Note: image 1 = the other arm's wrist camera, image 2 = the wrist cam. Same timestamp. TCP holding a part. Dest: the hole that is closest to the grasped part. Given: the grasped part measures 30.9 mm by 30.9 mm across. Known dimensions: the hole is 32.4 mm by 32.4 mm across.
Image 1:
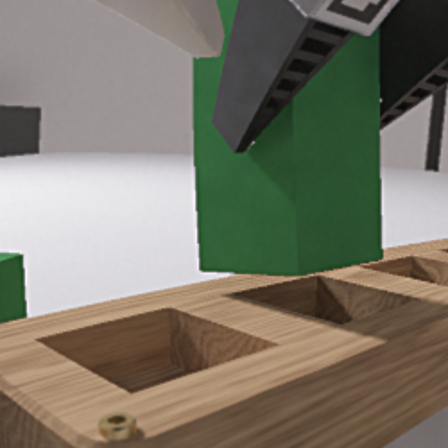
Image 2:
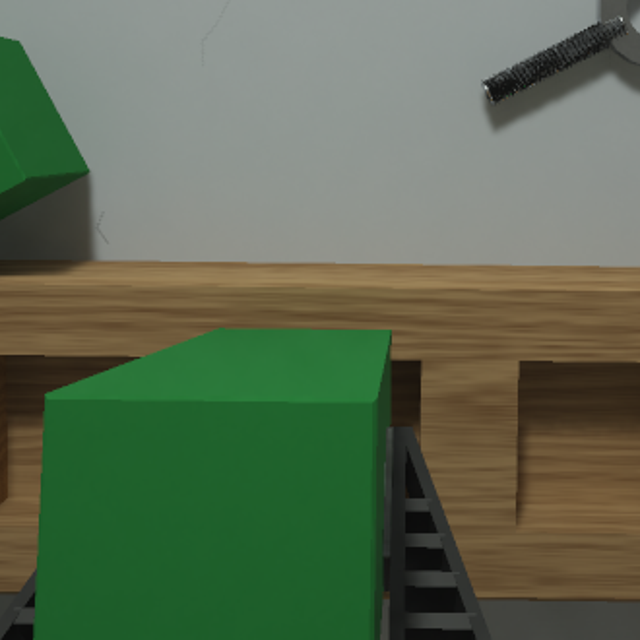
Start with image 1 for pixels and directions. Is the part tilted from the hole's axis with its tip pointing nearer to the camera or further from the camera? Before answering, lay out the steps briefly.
If it were straight, the part would be seen about 78° from end-on
It's seen about 84° from end-on
Its tail end leans 84 - 78 = 6° further from the camera, so its tip points nearer to the camera
Answer: nearer

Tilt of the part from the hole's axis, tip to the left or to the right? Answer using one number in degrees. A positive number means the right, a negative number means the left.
6

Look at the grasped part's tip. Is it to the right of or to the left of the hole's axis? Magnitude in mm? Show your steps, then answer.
Tip at [292, 265], hole at [327, 295]
Gap along the axis ≈ 6.5 mm
Pushed straight in, it lands at [290, 292]
Its miss has a component of 36.9 px to the left
Scale that way ≈ 4.22 px/mm
Offset = 36.9 / 4.22 = 8.7 mm
Answer: 8.7 mm left

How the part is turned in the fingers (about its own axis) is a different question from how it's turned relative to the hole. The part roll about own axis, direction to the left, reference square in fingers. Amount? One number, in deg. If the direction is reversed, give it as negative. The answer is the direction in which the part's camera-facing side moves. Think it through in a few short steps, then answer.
Across its tip, its midline runs from [247, 264] to [343, 268]
Square in the fingers, that would run from [247, 264] to [343, 268]
So it's rolled about 0°
Answer: 0
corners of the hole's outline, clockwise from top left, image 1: [230, 293], [317, 274], [421, 298], [340, 324]
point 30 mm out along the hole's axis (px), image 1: [337, 168]
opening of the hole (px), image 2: [333, 444]
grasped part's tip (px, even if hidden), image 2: [303, 416]
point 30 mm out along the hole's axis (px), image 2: [316, 515]
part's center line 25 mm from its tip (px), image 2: [283, 447]
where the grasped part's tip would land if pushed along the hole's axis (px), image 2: [307, 405]
